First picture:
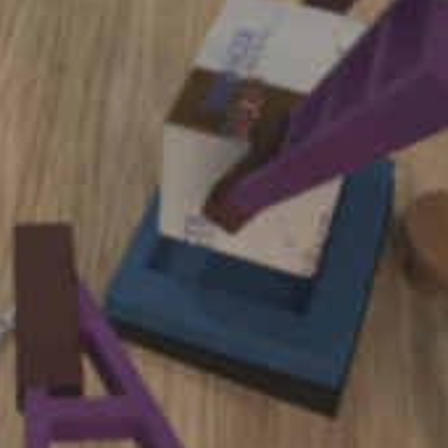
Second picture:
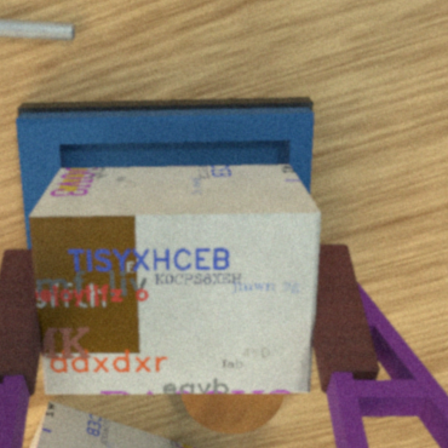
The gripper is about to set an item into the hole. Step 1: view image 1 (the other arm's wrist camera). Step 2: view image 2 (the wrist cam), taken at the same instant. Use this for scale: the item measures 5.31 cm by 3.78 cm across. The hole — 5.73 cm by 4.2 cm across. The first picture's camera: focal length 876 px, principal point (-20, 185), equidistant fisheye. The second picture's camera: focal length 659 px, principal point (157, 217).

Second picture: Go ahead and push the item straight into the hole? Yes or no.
Yes. It's lined up and straight, so guide it straight in.
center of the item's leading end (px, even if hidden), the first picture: (264, 180)
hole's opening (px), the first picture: (255, 210)
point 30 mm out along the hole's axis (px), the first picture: (268, 125)
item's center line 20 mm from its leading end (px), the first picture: (273, 121)
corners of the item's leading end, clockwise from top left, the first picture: (225, 101), (351, 134), (308, 276), (163, 233)
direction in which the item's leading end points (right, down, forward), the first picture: [0.12, 0.69, 0.71]
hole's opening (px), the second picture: (175, 222)
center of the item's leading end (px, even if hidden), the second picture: (175, 241)
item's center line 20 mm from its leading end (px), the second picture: (175, 275)
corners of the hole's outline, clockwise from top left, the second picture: (59, 144), (290, 140), (283, 295), (70, 297)
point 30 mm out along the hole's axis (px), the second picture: (175, 267)
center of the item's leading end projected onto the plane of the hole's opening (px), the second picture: (175, 225)
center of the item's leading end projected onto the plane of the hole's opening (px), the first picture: (259, 211)
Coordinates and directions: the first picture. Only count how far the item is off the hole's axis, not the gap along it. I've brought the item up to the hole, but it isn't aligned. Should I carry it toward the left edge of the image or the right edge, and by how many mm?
The left edge, 1 mm
